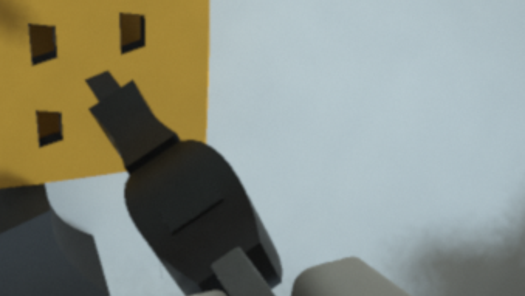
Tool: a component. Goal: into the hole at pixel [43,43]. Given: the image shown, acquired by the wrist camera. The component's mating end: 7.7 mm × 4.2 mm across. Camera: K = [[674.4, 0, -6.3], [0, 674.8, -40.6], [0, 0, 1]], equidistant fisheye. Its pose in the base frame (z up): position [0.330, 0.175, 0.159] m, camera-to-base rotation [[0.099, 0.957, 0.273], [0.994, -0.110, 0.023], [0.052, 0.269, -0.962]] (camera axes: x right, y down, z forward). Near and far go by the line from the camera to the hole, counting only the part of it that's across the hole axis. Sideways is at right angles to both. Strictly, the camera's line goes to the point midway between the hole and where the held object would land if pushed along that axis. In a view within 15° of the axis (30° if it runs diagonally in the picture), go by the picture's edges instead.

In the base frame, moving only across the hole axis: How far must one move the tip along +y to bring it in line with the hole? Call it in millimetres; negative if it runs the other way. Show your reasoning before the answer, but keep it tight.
Move right ≈ -7.2 mm, along [-0.27, 0.96, 0.00]
Move to the far side ≈ -6.9 mm, along [0.96, 0.27, 0.00]
y: -7.2 × 0.96 + -6.9 × 0.27 = -8.8 mm
Answer: -8.8
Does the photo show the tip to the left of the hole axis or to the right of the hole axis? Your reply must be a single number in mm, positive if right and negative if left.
+7.2
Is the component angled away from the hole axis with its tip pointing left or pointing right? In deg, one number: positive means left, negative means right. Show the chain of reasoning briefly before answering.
Tip at (105,88)
50 mm back along its center line: (240,281)
If it were straight, that would be at (196,294)
The difference has a component of 46.1 px right
At about 9.45 px/mm, that's 46.1 / 9.45 = 4.9 mm
Its tail end leans asin(4.9 / 50) = 6° that way, so its tip points left
Answer: +6
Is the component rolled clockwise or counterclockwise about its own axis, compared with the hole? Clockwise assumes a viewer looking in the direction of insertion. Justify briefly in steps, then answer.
Across its tip, its midline runs from (94,95) to (115,81)
Matched to the hole, that would run from (93,90) to (116,86)
So it's rolled about 27° counterclockwise
Answer: counterclockwise
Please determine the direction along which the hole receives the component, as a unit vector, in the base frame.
[0.00, 0.00, -1.00]
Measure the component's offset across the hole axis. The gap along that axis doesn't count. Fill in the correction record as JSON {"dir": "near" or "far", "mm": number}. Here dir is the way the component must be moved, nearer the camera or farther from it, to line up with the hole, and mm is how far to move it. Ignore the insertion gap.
{"dir": "near", "mm": 6.9}
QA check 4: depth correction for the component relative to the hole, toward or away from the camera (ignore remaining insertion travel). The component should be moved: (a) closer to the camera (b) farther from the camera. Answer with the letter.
a
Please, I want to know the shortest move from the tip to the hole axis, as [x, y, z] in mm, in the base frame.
[-4.6, -8.8, 0.0]
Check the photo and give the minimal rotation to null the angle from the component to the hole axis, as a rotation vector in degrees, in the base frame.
[6, 0, 0]
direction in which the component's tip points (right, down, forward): [-0.15, -0.25, 0.96]
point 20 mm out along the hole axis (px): (58,94)
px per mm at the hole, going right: 5.6
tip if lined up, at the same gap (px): (51,70)
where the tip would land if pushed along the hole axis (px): (92,61)
